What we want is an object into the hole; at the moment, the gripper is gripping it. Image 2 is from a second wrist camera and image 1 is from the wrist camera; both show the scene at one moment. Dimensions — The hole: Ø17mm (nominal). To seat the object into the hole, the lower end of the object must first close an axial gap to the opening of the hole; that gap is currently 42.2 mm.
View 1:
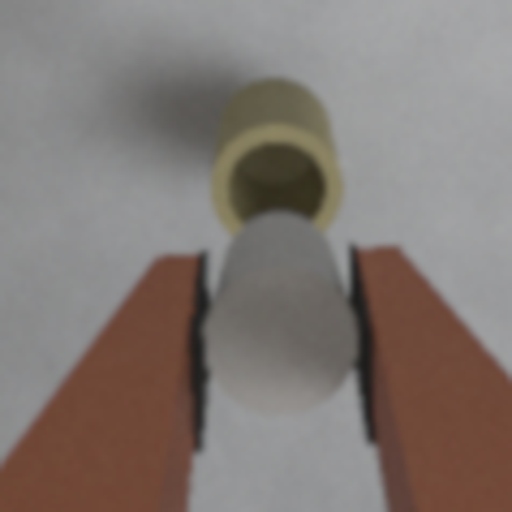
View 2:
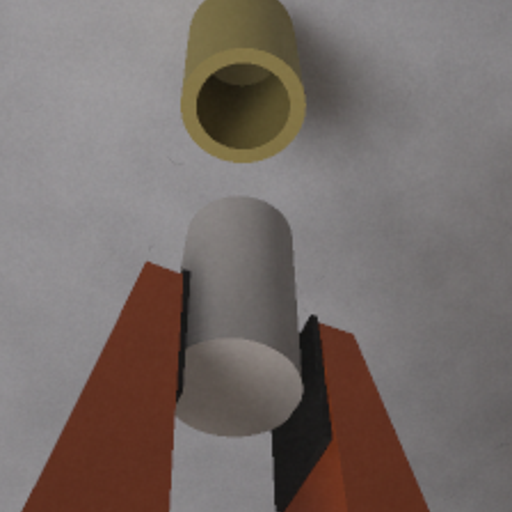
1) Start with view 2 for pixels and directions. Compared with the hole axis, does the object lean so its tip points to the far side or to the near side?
near side
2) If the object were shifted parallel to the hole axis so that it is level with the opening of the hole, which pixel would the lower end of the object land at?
(238, 117)
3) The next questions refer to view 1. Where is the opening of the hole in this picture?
(277, 189)
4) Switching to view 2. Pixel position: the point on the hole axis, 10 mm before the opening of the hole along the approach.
(243, 130)
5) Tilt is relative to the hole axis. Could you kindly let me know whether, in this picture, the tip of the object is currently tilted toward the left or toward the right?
The tip is tilted toward the right.
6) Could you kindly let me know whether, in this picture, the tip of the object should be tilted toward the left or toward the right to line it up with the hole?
The tip should be tilted toward the left.
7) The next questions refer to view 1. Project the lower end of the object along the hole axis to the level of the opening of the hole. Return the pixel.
(276, 176)
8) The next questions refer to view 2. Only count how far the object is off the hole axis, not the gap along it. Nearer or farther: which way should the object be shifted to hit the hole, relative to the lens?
Nearer
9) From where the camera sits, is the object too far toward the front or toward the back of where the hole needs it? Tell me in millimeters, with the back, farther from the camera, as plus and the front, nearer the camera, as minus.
+2.1 mm
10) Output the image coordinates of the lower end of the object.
(239, 239)
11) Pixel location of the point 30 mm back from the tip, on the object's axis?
(231, 387)
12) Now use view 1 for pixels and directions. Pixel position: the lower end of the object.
(279, 267)
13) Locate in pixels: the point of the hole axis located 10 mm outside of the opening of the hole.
(277, 208)
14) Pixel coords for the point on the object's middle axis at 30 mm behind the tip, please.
(280, 340)
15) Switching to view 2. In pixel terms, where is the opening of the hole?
(243, 107)
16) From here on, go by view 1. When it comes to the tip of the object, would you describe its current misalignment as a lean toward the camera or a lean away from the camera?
Away
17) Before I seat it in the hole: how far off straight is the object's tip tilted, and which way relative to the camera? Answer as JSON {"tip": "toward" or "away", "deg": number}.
{"tip": "away", "deg": 6}
